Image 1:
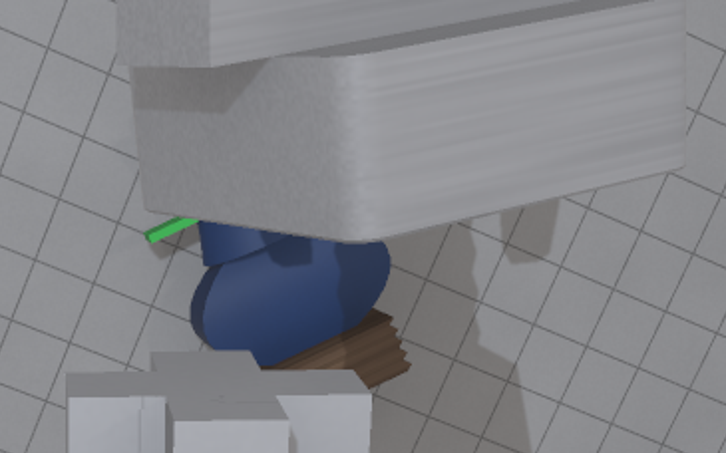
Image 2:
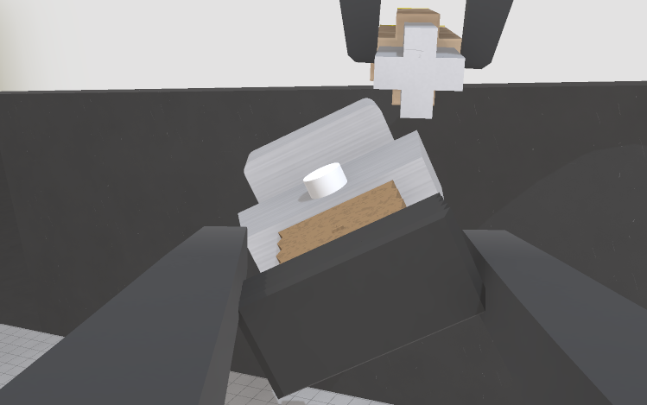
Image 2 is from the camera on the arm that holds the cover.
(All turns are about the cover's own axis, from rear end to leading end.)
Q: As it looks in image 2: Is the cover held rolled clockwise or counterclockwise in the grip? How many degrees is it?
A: Counterclockwise, 26°

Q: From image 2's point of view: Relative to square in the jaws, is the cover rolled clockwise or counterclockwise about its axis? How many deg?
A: Counterclockwise, 26°

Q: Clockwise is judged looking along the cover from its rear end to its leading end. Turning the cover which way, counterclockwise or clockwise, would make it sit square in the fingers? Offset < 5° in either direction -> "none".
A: Clockwise

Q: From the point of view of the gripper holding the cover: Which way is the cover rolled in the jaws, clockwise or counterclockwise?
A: Counterclockwise
